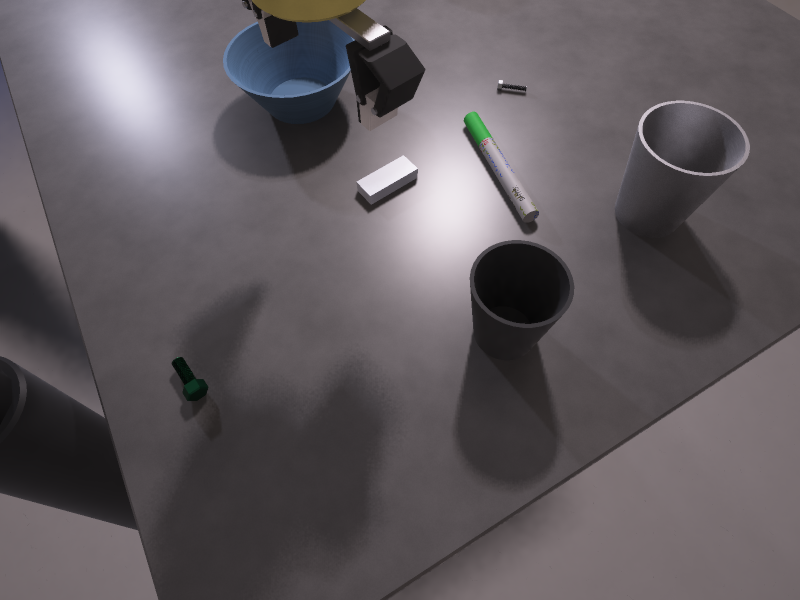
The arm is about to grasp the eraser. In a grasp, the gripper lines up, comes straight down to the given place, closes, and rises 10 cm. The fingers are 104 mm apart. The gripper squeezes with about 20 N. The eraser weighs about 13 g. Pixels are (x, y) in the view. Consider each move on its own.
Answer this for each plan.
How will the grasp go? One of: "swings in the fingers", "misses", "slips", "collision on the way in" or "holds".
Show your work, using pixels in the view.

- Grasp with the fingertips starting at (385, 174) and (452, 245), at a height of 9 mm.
Way in: a finger hits the eraser at (394, 166).
Answer: collision on the way in

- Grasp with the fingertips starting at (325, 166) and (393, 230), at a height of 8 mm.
Way in: clear.
The fingers overlap it by 4 mm from their tips.
Width at the pads: 22 mm
Once gripped, the pads press on it head-on.
Weight: about 13 g
Center of mass: (387, 179), 27 mm horizontally from the middle of where it's gripped
The pads can hold that.
Answer: holds

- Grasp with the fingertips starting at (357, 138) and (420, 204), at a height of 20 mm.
Way in: clear.
Between the pads: nothing. They close 7 mm short of it.
Answer: misses

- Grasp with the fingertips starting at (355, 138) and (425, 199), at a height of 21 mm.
Way in: clear.
Between the pads: nothing. They close 8 mm short of it.
Answer: misses

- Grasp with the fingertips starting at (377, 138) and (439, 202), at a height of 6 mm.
Way in: clear.
The fingers overlap it by 6 mm from their tips.
Width at the pads: 22 mm
Once gripped, the pads press on it head-on.
Weight: about 13 g
Center of mass: (387, 179), 21 mm horizontally from the middle of where it's gripped
The pads can hold that.
Answer: holds
